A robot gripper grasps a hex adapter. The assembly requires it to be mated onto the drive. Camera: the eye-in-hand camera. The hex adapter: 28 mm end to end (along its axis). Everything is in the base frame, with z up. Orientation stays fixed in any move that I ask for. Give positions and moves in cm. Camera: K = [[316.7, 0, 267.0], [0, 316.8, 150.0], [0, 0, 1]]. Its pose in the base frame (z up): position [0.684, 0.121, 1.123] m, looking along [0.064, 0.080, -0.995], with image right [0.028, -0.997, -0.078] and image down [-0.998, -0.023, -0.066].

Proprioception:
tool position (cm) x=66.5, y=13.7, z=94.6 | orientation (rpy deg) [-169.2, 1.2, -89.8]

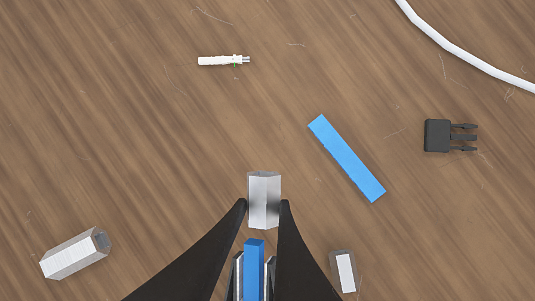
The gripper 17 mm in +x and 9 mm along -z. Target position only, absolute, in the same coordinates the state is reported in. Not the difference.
x=68.2, y=13.7, z=93.7
